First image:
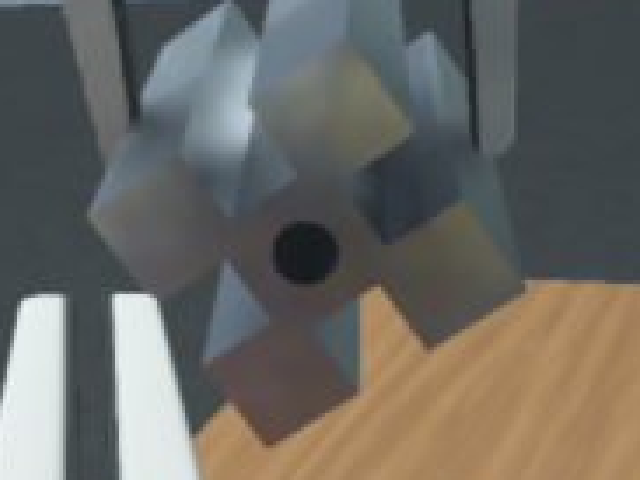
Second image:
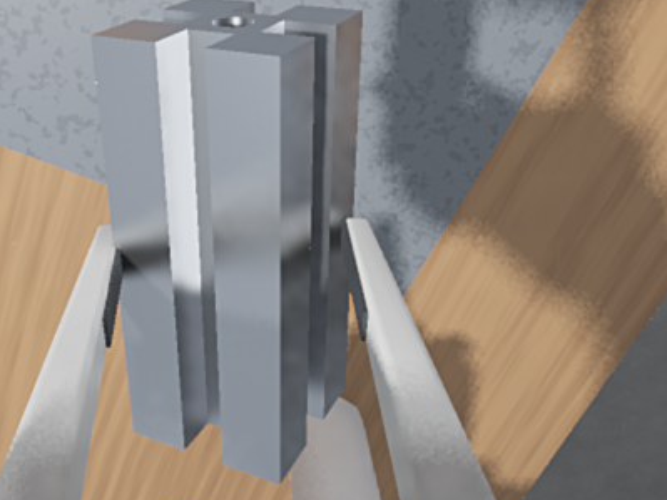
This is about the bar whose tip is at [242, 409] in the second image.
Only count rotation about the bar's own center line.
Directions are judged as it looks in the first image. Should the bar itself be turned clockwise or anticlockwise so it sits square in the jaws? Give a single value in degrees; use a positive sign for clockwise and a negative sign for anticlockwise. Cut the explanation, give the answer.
29
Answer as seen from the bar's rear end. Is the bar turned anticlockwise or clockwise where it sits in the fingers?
clockwise
